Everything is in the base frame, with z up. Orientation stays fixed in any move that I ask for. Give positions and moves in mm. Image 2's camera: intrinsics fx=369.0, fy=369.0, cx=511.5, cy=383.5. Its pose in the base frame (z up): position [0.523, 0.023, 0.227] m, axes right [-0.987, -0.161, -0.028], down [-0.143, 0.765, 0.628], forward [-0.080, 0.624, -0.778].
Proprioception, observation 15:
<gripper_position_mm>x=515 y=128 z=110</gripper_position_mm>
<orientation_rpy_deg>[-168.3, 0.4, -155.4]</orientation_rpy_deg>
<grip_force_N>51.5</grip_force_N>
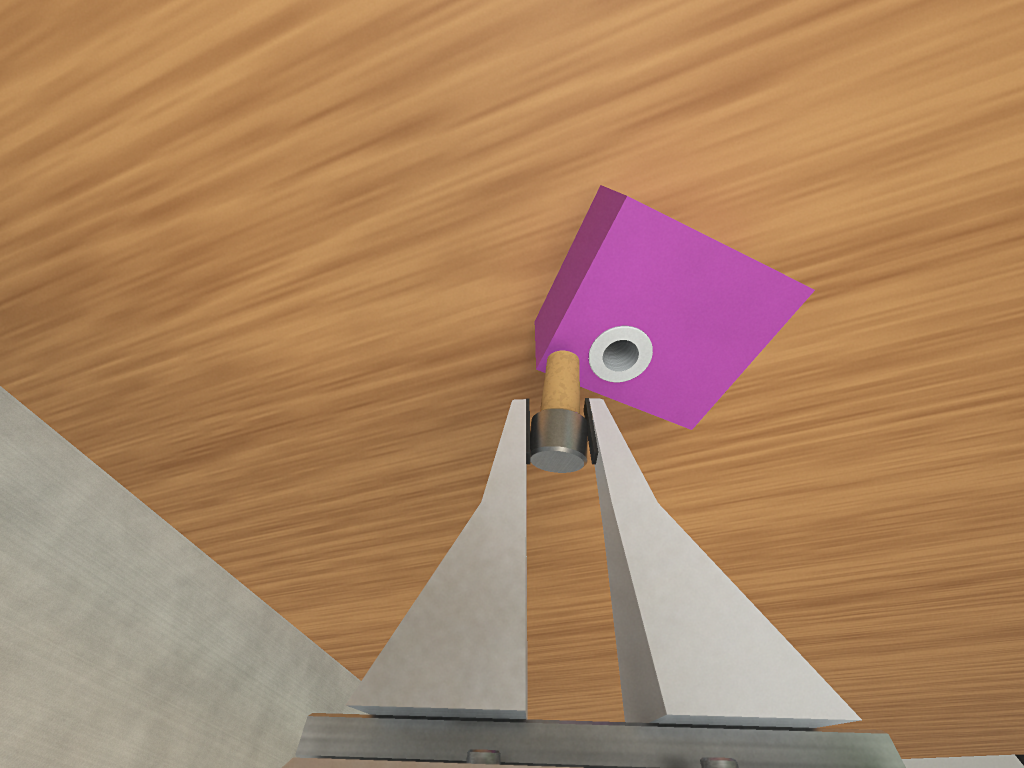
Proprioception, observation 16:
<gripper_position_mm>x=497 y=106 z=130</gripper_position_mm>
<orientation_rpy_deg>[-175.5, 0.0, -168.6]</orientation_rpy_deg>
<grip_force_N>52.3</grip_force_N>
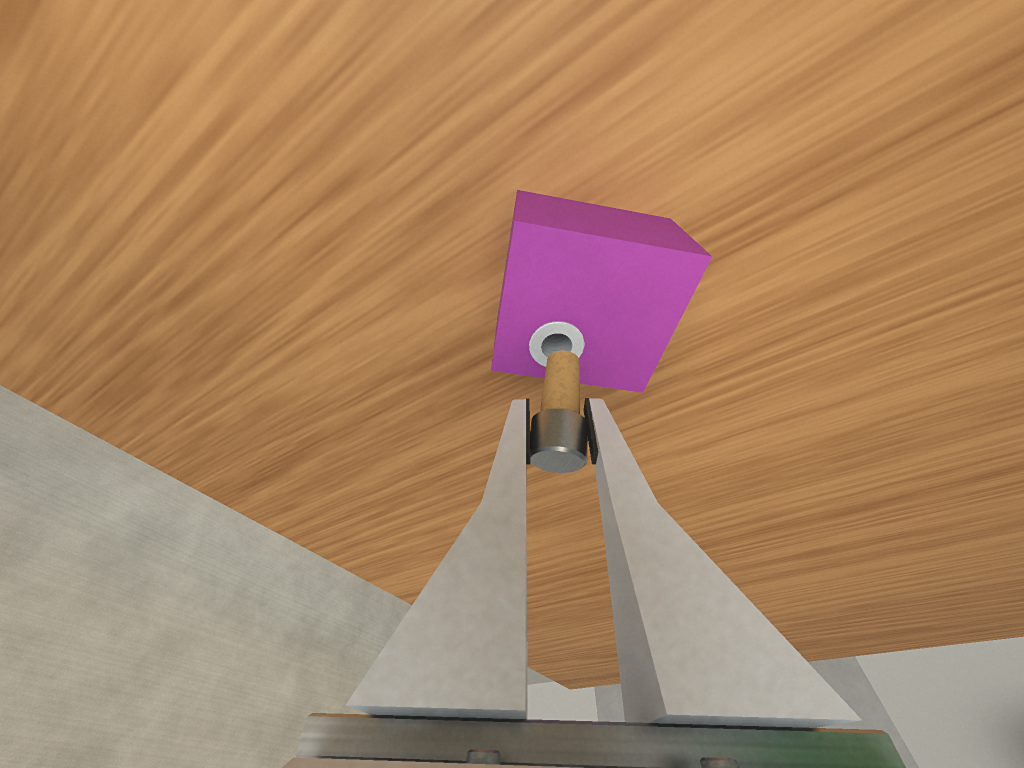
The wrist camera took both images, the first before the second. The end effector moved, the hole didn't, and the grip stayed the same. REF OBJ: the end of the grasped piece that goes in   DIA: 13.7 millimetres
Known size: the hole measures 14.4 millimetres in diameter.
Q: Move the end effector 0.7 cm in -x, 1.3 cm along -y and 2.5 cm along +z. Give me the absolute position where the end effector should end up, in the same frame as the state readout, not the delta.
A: x=490 y=93 z=155
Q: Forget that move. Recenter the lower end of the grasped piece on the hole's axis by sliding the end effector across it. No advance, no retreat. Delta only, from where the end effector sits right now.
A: x=-2 y=11 z=0
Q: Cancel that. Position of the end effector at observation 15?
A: x=515 y=128 z=110
